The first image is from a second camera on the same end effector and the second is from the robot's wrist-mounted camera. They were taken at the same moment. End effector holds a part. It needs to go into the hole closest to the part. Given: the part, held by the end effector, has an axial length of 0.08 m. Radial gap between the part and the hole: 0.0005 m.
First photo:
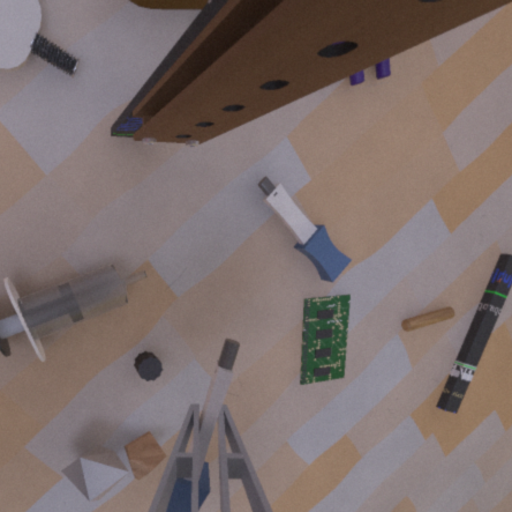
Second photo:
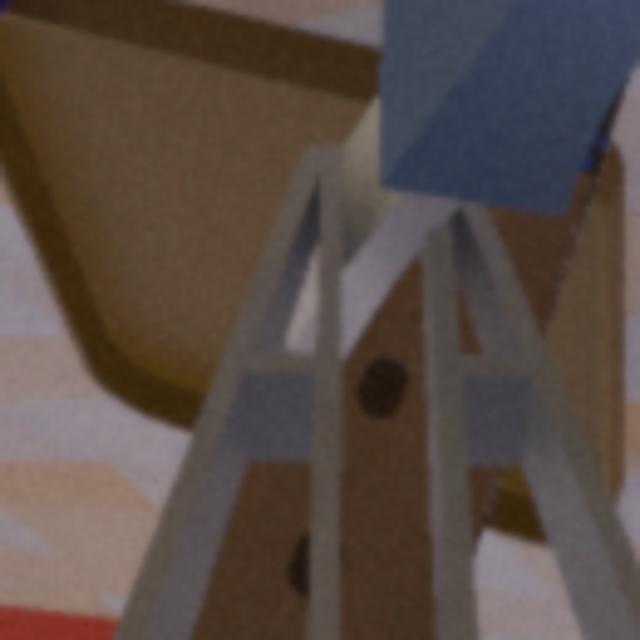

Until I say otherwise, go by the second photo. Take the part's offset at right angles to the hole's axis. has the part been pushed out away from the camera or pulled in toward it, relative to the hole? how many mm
pulled in toward the camera, 3 mm
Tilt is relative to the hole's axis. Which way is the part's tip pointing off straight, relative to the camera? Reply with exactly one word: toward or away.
away
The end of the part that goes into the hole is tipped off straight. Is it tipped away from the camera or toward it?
away
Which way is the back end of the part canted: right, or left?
It's canted right.
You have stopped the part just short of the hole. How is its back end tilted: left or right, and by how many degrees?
Right, 16°
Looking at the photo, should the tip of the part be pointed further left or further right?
It should be pointed further right.
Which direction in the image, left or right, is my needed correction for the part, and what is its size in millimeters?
Right, 2 mm
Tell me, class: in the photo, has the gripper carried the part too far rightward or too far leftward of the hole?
It has carried it too far leftward.
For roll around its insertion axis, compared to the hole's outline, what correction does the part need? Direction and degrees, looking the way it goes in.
Clockwise 20°
